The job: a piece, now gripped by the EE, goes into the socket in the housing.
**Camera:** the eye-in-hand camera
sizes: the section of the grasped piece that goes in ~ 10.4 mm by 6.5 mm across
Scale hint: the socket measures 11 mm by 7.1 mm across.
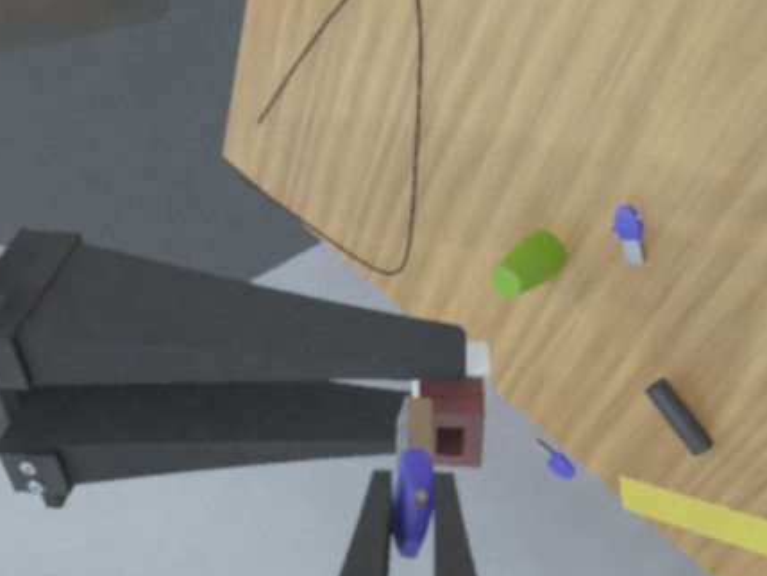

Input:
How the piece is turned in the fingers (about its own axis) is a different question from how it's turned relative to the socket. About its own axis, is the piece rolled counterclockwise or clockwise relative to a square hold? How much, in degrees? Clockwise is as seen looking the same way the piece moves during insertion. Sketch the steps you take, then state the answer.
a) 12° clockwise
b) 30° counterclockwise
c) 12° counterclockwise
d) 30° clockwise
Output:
Across its tip, its midline runs from [402, 407] to [427, 411]
Square in the fingers, that would run from [402, 408] to [427, 409]
So it's rolled about 12° clockwise
So: a

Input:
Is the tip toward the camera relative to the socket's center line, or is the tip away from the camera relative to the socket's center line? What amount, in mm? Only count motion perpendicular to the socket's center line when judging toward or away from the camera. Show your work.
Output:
Tip at [415, 409], socket at [450, 441]
Gap along the axis ≈ 0.7 mm
Pushed straight in, it lands at [415, 407]
Its miss has a component of 33.3 px toward the camera
Scale that way ≈ 2.71 px/mm
Offset = 33.3 / 2.71 = 12.3 mm
So: Toward, 12.3 mm

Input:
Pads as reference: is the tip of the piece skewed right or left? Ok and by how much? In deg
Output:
0°

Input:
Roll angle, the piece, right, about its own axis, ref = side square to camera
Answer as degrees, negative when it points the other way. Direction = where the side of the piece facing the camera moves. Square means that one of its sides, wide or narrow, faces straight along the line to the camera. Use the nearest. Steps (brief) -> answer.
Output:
Across its tip, its midline runs from [402, 407] to [427, 411]
Square to the camera, that would run from [402, 408] to [427, 409]
So it's rolled about 11° right
So: 11

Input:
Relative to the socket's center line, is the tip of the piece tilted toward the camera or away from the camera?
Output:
Toward

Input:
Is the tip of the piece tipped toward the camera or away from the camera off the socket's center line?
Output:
Toward

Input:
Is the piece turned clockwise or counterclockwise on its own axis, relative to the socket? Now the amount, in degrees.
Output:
Clockwise, 12°

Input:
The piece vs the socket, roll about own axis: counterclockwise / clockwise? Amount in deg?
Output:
Clockwise, 12°
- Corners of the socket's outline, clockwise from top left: [436, 426], [465, 427], [463, 456], [435, 455]
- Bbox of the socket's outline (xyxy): [435, 426, 465, 456]
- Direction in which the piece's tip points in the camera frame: [0.07, -0.66, 0.75]
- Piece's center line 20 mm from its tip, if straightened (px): [412, 480]
